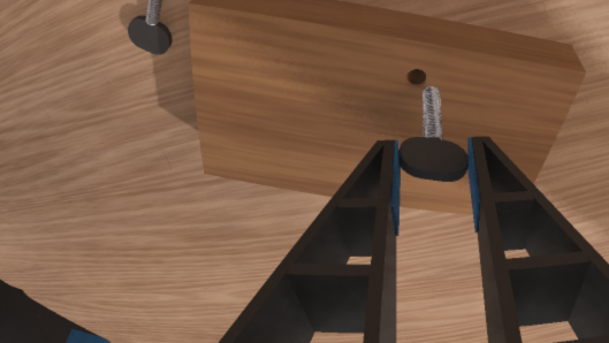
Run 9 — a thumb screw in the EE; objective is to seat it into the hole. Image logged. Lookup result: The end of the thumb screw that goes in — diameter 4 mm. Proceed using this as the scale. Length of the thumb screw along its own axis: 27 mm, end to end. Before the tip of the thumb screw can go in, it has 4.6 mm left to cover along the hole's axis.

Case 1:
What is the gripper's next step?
Move the thumb screw 3.3 mm left and 1.2 mm toward the camera. Then slide it straight in.
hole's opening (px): [416, 78]
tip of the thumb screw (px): [431, 93]
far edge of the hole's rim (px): [416, 85]
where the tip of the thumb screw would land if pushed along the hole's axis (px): [430, 81]
